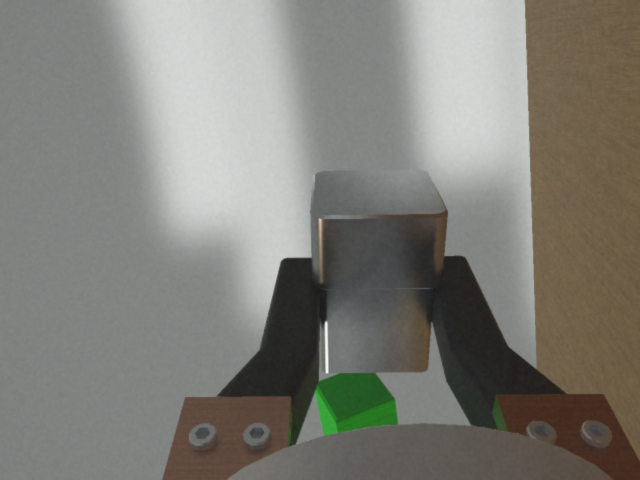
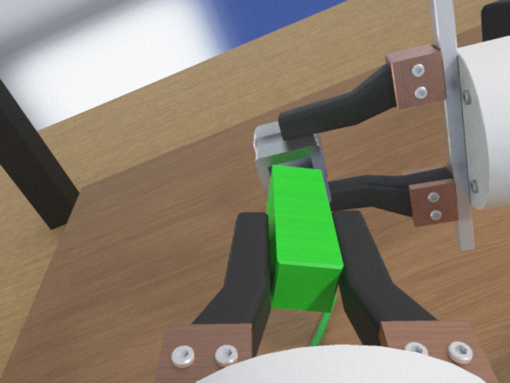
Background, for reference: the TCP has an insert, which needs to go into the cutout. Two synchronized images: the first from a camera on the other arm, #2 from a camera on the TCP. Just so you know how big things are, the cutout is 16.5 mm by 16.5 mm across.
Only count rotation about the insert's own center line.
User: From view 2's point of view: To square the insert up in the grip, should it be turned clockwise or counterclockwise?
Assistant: counterclockwise
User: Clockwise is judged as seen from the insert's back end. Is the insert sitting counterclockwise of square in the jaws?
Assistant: no
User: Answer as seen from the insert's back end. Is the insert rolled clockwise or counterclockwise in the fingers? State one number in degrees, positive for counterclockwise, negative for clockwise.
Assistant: -8
